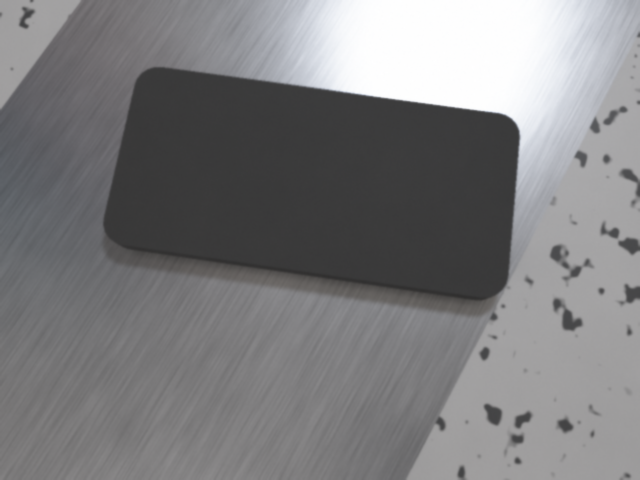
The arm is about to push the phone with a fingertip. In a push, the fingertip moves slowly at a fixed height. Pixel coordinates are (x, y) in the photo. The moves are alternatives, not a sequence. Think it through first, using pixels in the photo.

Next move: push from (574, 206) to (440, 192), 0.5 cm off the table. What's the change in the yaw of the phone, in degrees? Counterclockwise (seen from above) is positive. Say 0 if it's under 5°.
Center of mass: (314, 180)
Looking along the push, its line passes 0.1 cm right of the center of mass.
That leaves almost no lever to turn it.
Answer: 0

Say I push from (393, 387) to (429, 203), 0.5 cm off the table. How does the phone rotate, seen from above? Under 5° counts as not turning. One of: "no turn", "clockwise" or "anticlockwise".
Center of mass: (314, 180)
Looking along the push, its line passes 4.7 cm right of the center of mass.
Pushing on the right turns it counterclockwise.
Answer: anticlockwise

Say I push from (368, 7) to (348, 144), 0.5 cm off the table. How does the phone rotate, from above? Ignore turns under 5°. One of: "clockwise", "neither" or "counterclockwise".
Center of mass: (314, 180)
Looking along the push, its line passes 1.1 cm left of the center of mass.
Pushing on the left turns it clockwise.
Answer: clockwise

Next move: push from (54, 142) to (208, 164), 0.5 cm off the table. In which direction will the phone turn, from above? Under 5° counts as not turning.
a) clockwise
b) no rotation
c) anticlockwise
Center of mass: (314, 180)
The line of the push goes through the center of mass.
That leaves almost no lever to turn it.
Answer: b
